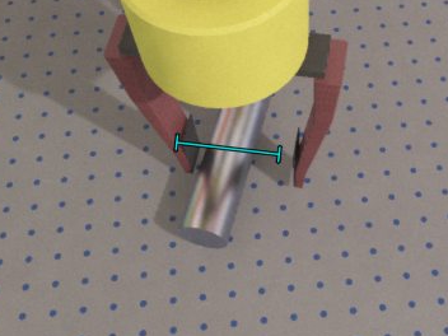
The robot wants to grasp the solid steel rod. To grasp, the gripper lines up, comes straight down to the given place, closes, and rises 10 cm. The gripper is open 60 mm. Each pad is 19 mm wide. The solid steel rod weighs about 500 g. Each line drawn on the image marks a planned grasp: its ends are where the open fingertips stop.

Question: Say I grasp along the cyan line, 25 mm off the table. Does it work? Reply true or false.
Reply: false
